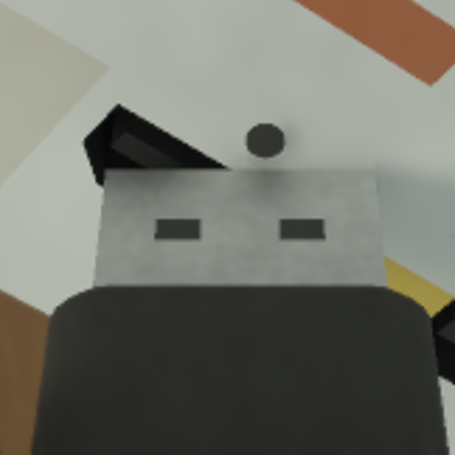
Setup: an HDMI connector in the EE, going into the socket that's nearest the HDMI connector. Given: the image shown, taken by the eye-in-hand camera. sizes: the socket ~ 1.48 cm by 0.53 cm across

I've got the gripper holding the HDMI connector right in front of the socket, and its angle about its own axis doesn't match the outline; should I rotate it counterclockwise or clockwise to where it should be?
Rotate it 37.4° clockwise.

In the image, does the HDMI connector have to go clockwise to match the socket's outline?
Yes.

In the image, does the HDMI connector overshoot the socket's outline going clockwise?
No.

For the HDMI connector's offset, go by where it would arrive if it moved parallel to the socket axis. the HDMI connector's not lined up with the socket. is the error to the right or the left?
to the right
